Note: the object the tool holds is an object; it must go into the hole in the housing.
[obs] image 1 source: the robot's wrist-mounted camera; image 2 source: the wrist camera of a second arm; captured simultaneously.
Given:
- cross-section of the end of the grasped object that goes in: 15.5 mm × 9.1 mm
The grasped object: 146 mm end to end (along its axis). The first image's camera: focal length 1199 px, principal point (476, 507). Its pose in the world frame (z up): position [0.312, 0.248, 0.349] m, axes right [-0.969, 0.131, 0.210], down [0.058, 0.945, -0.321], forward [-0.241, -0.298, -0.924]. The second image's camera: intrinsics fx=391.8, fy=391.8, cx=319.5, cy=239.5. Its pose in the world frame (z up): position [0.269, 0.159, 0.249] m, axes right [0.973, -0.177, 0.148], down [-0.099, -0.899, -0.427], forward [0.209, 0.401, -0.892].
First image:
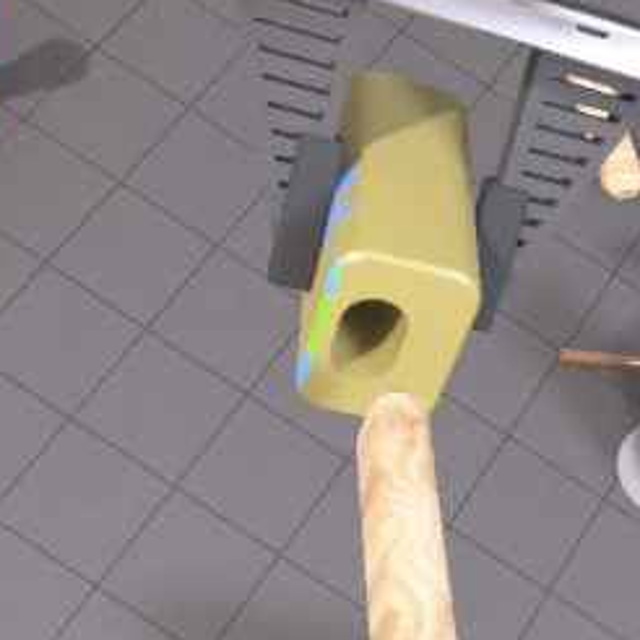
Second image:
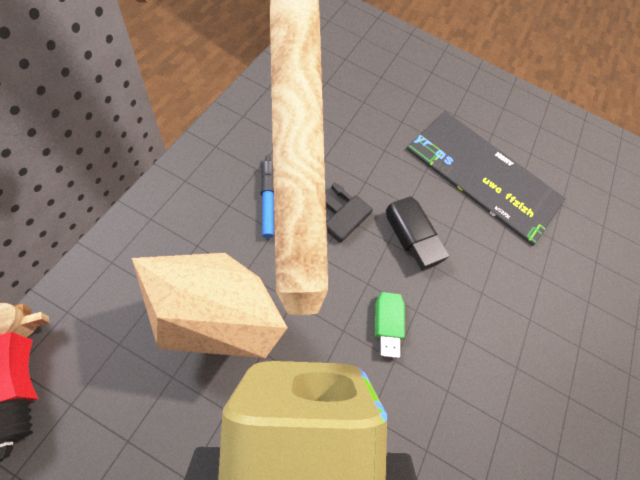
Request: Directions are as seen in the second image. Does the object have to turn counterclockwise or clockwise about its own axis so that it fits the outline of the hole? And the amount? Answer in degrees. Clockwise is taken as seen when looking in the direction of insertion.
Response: 0.0°

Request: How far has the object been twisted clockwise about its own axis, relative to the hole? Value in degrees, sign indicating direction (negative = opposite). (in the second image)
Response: 0.0

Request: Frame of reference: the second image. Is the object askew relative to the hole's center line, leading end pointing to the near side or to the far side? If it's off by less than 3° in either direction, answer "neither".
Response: neither

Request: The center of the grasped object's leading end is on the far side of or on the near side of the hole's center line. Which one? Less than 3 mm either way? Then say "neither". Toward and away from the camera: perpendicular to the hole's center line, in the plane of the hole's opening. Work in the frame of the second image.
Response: neither

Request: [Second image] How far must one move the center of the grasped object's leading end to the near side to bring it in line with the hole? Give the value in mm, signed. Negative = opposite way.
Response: +2

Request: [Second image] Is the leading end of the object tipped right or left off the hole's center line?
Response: Right

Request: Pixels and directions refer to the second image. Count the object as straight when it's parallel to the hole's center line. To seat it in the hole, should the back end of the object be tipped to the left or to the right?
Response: right

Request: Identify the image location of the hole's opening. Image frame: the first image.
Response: (368, 340)

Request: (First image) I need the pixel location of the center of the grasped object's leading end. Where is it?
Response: (389, 409)

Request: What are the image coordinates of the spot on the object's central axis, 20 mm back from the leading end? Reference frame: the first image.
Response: (399, 508)

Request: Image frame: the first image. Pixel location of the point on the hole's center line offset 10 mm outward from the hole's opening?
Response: (367, 384)

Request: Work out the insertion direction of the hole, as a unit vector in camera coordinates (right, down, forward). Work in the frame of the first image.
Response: [-0.05, -0.76, 0.64]

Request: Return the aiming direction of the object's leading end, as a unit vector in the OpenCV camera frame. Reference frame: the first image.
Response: [-0.12, -0.77, 0.63]

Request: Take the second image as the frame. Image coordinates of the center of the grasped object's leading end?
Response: (303, 311)

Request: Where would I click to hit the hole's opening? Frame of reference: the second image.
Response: (323, 385)

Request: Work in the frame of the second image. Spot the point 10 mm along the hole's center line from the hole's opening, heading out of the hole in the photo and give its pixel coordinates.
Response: (325, 327)

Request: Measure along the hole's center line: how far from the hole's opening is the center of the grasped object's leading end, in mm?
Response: 12 mm

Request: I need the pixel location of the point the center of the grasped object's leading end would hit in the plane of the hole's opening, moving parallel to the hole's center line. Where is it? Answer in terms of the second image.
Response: (300, 380)

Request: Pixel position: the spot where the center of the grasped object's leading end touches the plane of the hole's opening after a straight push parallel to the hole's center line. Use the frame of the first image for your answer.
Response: (389, 355)
